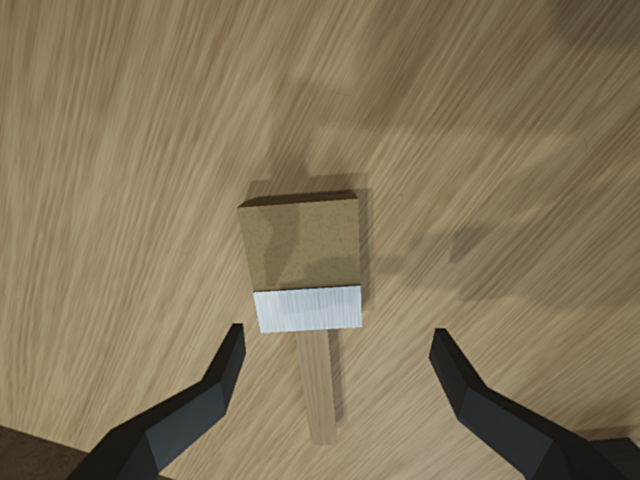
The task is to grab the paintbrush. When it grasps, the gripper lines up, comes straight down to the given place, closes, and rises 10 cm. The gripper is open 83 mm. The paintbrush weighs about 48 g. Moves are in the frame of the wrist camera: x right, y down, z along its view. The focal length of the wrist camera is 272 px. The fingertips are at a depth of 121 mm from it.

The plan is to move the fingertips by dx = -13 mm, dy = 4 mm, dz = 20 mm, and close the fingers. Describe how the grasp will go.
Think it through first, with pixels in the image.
Open fingertips: [231, 332] and [390, 336]
Their height above the table: 20 mm
Way in: clear.
Between the pads: nothing. They close 7 mm short of it.
Answer: The fingers miss it, and close on air.

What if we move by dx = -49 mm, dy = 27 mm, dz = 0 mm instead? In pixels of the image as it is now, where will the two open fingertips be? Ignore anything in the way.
[134, 400] and [321, 404]
